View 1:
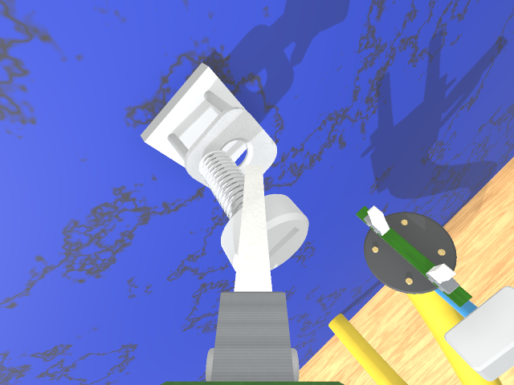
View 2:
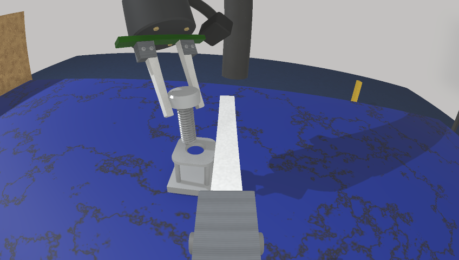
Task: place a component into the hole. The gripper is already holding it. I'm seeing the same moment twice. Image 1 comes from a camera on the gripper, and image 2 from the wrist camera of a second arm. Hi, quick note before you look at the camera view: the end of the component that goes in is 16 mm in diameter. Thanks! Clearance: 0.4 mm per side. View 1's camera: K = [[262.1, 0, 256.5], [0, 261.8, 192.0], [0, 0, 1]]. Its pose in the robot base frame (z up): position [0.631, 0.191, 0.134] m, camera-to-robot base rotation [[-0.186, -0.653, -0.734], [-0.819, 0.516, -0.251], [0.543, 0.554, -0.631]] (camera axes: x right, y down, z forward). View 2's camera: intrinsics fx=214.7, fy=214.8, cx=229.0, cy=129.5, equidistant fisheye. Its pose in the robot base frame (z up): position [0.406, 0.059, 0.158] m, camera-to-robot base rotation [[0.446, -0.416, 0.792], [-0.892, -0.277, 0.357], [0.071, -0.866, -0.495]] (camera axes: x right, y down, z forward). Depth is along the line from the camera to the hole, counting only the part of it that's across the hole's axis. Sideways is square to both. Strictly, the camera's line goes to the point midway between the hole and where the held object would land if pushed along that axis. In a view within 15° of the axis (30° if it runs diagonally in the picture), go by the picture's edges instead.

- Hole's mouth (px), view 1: (235, 157)
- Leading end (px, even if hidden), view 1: (214, 163)
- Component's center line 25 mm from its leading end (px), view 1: (238, 198)
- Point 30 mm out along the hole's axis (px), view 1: (270, 190)
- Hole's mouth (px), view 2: (195, 148)
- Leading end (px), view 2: (188, 139)
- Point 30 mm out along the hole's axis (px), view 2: (195, 121)
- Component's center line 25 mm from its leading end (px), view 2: (186, 117)
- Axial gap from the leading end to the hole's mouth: 0.32 cm
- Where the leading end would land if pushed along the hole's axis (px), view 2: (189, 142)
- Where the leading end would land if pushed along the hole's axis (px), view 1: (211, 160)
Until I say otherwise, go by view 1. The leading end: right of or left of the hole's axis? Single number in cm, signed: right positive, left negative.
-0.95
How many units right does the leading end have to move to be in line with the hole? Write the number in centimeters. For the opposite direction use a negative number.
0.95
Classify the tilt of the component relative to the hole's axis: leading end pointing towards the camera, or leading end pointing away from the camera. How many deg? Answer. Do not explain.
1° towards
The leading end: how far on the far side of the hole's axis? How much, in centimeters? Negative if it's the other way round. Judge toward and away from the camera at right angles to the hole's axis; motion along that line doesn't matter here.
-0.89
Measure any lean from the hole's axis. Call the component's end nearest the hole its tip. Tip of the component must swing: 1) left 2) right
1
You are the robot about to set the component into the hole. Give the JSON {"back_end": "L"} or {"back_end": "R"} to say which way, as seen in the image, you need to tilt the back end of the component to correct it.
{"back_end": "R"}
